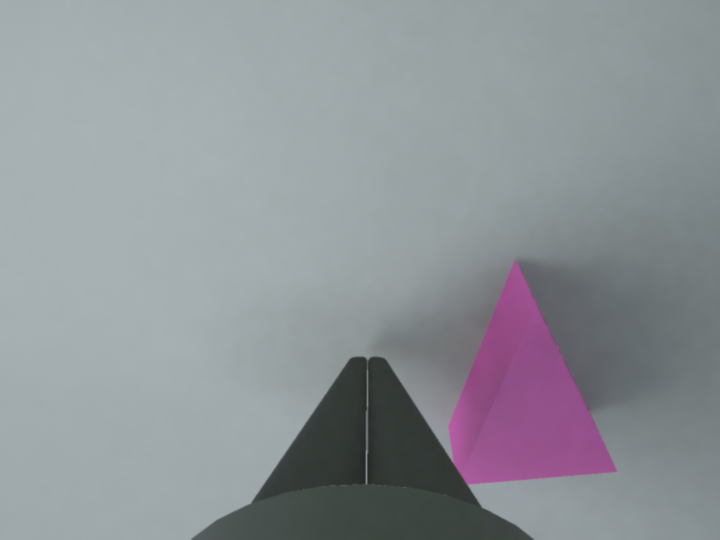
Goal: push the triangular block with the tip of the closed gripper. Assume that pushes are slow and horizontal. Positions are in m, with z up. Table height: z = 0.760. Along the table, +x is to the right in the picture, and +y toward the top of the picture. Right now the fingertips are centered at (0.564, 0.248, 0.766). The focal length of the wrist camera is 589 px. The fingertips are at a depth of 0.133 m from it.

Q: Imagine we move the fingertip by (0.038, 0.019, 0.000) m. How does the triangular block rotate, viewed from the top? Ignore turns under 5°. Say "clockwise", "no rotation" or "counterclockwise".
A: clockwise

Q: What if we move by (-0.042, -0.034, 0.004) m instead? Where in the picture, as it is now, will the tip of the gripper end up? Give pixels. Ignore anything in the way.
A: (198, 482)
